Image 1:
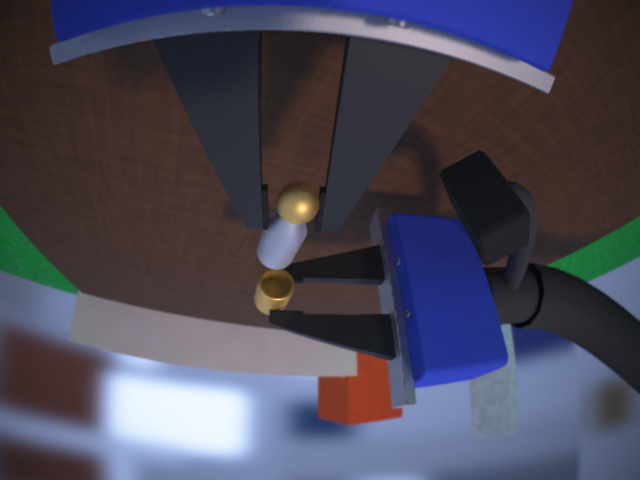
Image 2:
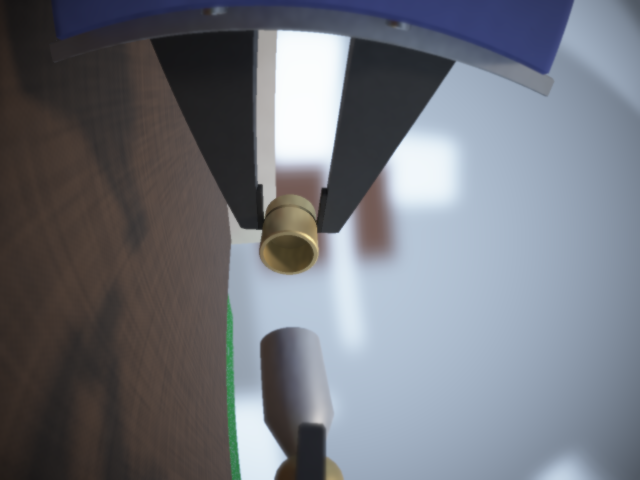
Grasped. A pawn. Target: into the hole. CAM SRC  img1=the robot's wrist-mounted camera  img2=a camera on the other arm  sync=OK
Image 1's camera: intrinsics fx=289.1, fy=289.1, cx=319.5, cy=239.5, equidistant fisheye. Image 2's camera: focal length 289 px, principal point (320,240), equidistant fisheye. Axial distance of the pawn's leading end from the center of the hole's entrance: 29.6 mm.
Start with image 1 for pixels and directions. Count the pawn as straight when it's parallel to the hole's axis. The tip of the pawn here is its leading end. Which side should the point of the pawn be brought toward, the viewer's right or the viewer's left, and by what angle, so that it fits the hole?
The viewer's right, 3°
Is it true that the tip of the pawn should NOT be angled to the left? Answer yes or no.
yes
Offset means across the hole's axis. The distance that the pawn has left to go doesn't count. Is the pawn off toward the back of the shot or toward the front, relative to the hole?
Toward the front
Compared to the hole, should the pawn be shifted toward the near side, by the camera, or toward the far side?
Toward the far side, 2 mm.
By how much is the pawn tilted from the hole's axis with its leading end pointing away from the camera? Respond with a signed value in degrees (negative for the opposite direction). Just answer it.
5
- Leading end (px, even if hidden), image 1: (275,253)
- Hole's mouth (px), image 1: (276,282)
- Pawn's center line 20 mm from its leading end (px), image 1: (285,229)
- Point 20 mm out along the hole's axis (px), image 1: (283,263)
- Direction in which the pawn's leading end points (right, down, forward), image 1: [-0.33, 0.49, 0.81]
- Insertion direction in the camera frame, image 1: [-0.29, 0.58, 0.76]
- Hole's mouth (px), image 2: (288,254)
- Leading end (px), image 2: (289,343)
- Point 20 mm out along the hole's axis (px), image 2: (286,302)
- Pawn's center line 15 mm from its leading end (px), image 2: (295,393)
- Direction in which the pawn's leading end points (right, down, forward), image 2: [-0.16, -0.60, 0.79]
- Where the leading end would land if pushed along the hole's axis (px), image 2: (291,267)
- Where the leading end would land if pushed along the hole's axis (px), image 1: (265,283)
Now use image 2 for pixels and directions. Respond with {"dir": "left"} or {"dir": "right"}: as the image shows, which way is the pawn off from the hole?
{"dir": "right"}
